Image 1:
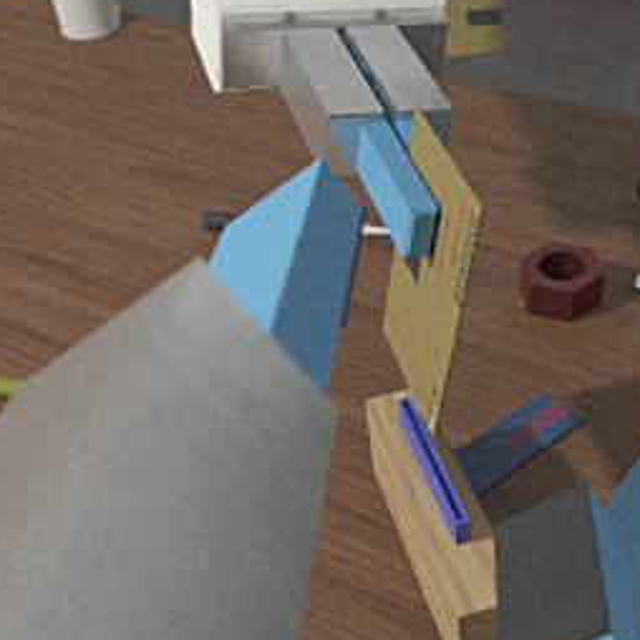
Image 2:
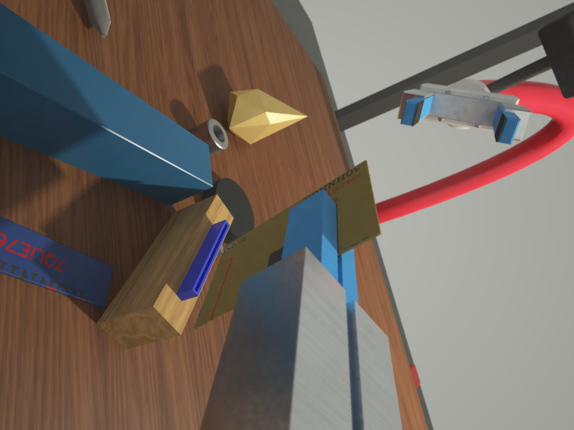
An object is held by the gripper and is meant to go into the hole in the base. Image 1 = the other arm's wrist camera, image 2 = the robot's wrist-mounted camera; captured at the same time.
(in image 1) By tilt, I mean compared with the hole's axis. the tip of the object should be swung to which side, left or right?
right

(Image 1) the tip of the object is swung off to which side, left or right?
left

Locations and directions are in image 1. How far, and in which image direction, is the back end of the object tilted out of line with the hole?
11° to the right

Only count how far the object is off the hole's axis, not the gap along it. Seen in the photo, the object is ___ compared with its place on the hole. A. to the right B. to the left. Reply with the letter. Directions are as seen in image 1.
B

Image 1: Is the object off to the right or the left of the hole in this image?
The left

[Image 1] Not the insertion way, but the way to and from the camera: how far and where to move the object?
25.8 mm closer to the camera

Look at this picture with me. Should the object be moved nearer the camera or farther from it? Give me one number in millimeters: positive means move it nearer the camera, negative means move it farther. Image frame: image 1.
+25.8 mm

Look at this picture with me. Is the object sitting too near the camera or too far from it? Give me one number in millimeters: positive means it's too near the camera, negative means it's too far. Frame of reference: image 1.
-25.8 mm
